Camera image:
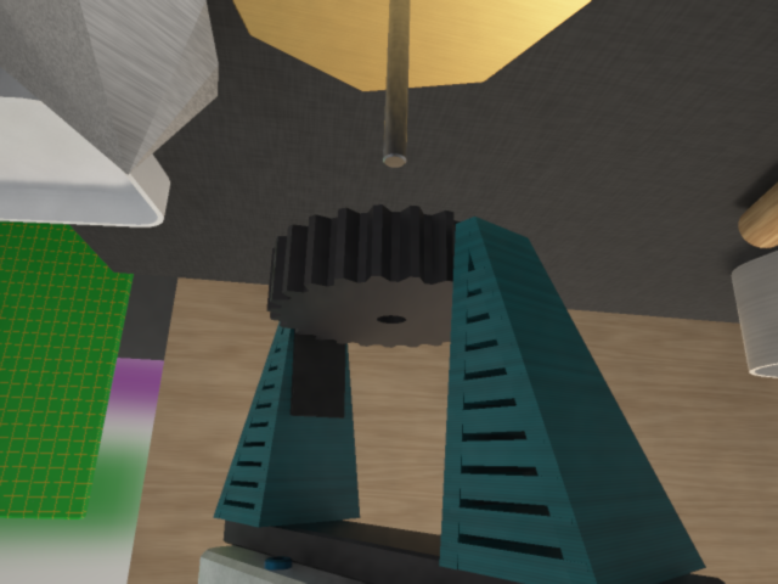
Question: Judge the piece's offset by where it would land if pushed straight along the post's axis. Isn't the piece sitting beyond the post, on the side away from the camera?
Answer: Yes

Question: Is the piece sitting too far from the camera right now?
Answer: Yes
